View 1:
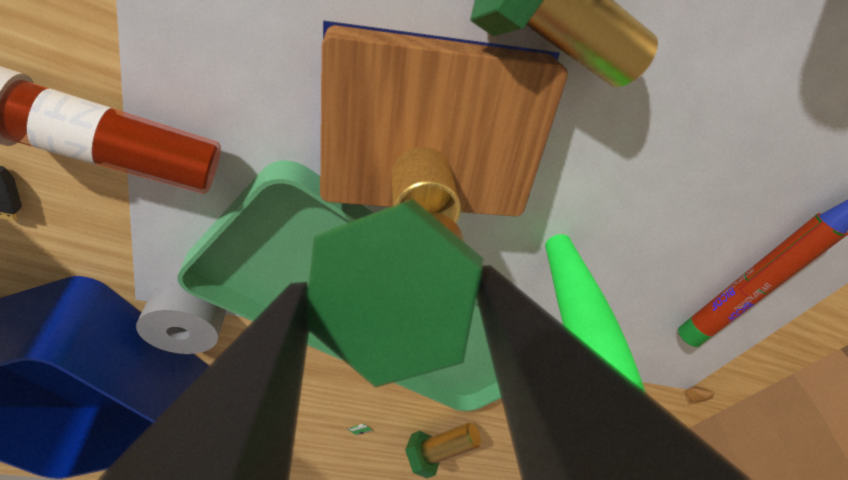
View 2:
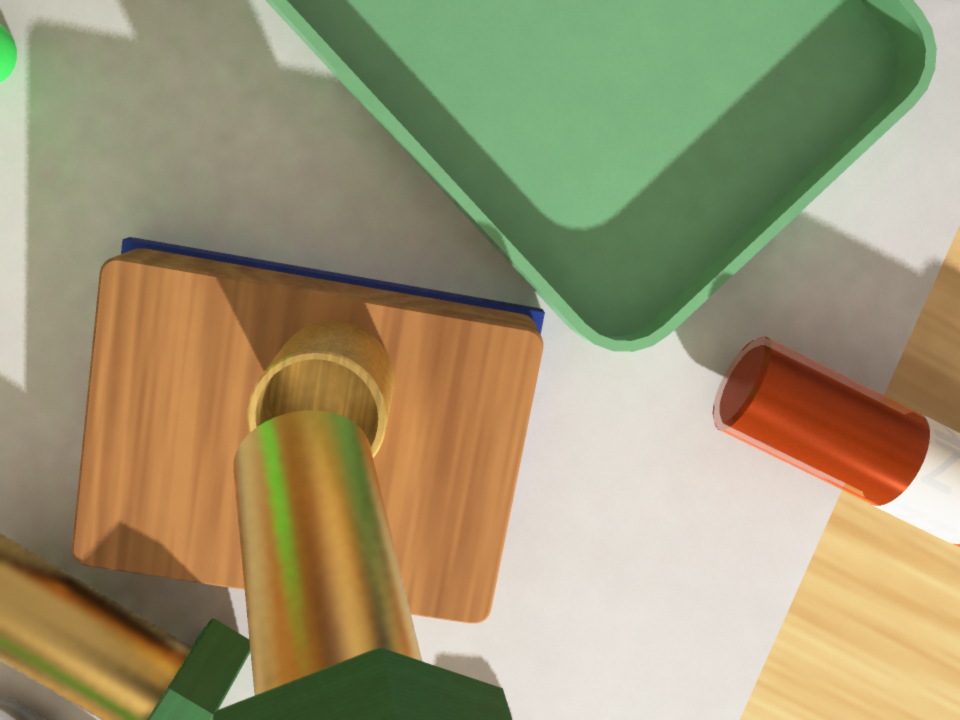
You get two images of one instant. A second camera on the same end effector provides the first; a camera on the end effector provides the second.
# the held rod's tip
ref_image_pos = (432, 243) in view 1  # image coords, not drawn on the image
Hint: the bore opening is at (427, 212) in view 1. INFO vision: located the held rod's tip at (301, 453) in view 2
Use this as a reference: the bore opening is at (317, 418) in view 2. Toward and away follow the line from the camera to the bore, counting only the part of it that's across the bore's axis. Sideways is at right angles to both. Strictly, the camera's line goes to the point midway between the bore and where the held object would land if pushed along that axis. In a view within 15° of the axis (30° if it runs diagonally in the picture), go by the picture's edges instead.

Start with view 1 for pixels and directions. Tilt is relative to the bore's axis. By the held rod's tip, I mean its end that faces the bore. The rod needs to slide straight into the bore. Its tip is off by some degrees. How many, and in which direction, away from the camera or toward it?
28 degrees, away from the camera.
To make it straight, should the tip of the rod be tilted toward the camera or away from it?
The tip should be tilted 28° toward the camera.
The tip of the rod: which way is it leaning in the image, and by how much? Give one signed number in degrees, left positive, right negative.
-10°
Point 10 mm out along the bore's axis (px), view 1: (429, 227)
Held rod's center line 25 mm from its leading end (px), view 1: (420, 259)
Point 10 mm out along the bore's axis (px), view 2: (310, 434)
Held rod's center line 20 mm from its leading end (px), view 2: (317, 544)
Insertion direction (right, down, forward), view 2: [-0.04, -0.22, 0.97]
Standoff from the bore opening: 20 mm
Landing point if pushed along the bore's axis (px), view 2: (316, 419)
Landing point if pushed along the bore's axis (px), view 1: (427, 211)
